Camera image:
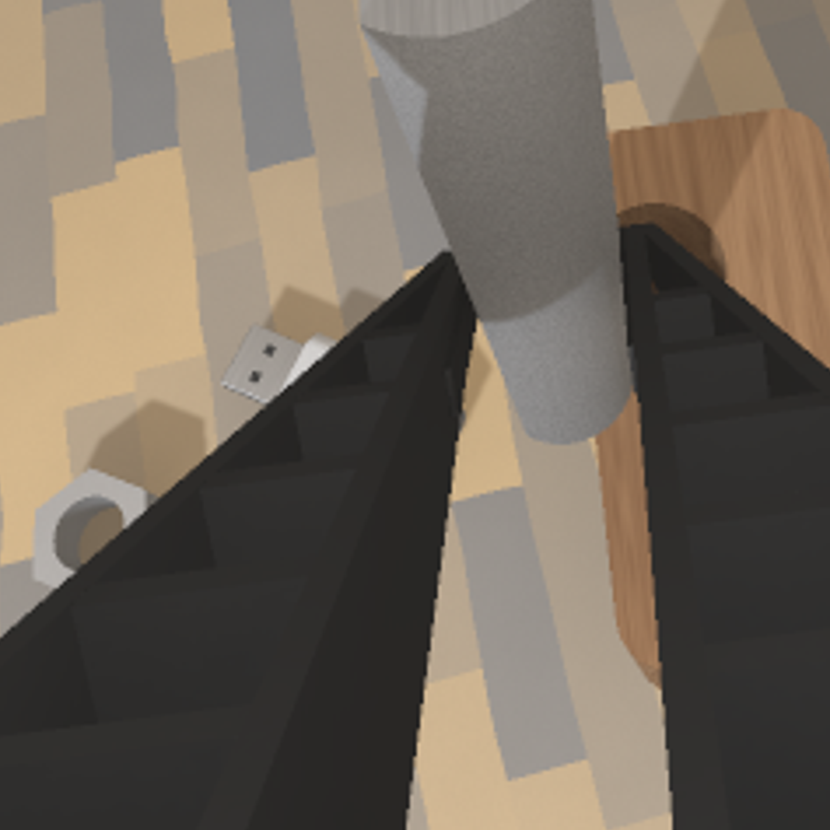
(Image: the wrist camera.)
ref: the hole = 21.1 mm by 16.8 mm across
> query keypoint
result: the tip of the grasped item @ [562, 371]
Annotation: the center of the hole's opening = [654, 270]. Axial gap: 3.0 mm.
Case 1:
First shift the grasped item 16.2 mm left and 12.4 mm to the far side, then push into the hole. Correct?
Not yet. That move goes the wrong way. Shift the grasped item 16.2 mm right and 12.4 mm to the far side. Then slide it straight in.
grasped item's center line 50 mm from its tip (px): [525, 234]
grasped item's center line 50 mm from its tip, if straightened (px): [515, 246]
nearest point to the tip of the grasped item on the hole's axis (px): [653, 263]
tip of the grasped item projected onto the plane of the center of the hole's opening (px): [564, 377]
